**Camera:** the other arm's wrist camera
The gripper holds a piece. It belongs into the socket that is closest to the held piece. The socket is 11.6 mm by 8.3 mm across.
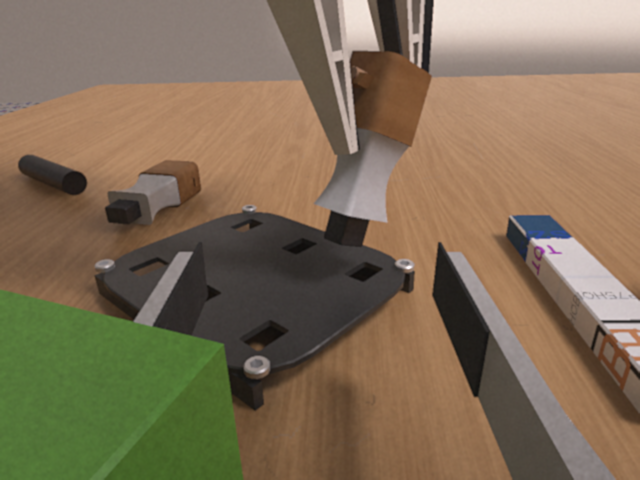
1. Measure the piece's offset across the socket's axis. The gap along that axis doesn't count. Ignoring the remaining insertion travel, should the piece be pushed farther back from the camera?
Yes.
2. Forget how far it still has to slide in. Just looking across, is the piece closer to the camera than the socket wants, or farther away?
closer
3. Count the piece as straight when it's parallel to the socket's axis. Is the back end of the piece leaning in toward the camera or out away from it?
away
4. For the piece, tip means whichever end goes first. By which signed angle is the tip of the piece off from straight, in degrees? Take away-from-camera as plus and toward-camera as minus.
-19°
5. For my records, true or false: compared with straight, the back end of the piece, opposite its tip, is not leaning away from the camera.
False
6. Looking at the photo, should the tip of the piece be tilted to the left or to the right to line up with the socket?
To the right.
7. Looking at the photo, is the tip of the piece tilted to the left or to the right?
To the left.
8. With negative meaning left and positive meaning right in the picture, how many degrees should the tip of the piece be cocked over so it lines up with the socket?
15°
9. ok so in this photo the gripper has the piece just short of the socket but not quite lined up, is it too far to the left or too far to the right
too far to the left
